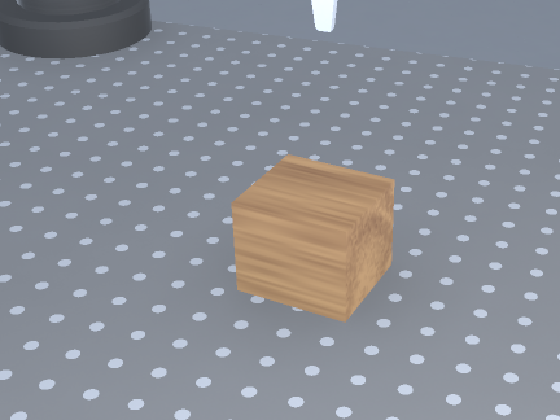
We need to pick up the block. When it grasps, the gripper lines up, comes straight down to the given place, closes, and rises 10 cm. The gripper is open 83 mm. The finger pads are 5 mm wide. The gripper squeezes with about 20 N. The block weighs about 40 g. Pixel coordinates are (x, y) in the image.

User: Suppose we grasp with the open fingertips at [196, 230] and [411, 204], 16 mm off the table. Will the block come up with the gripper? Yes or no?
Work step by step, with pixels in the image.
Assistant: Way in: clear.
The fingers overlap it by 21 mm from their tips.
They meet a corner or a slope.
That's too steep for friction to hold.
Answer: No
